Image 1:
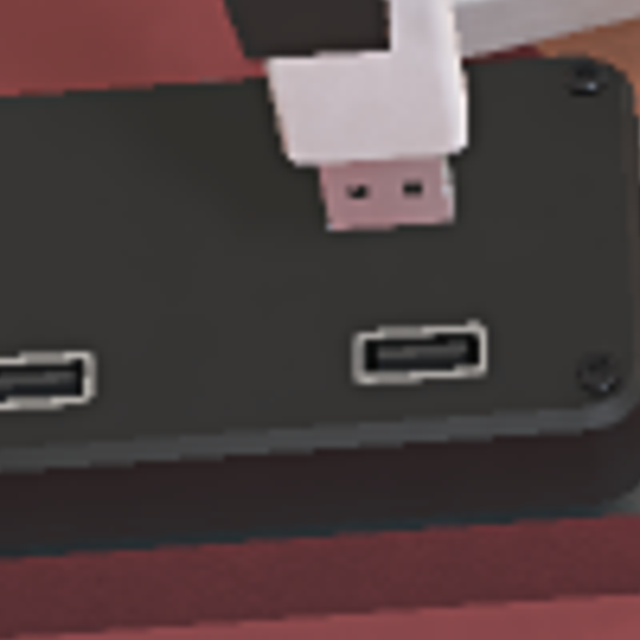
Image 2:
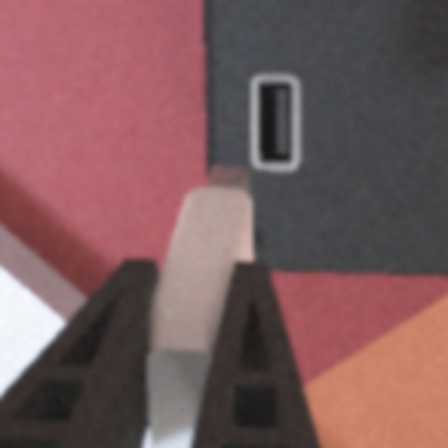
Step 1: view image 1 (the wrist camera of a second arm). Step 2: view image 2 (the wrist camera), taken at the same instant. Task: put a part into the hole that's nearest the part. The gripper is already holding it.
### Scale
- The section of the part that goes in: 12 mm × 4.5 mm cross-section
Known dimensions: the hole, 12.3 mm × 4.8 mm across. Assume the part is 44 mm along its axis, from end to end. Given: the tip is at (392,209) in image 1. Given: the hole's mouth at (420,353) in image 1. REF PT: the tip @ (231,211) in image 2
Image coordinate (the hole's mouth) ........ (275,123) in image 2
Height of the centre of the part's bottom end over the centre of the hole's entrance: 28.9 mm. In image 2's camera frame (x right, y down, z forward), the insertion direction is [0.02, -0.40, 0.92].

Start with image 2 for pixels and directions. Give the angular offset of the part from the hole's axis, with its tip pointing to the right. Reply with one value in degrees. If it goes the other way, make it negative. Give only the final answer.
0
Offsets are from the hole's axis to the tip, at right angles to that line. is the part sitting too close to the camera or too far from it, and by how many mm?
too far from the camera, 1.1 mm
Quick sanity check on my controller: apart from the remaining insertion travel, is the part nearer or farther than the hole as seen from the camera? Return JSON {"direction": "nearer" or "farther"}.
{"direction": "farther"}
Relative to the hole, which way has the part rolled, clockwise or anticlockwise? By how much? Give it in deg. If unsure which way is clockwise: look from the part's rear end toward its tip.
0°
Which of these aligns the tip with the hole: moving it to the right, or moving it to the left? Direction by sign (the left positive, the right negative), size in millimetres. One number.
-3.0
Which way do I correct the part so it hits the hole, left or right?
right
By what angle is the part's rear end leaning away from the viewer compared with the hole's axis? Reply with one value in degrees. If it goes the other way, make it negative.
0
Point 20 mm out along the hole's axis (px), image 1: (398,238)
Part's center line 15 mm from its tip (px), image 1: (373,111)
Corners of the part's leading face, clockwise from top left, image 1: (331,195), (453,186), (453,222), (330,231)
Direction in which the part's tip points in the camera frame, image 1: [0.04, 0.62, 0.79]
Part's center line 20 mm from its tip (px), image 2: (212,290)
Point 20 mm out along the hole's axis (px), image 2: (263,179)
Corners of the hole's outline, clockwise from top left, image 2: (258,81), (292,82), (292,164), (258,163)
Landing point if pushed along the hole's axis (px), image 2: (252,125)
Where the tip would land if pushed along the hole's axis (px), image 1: (424,378)
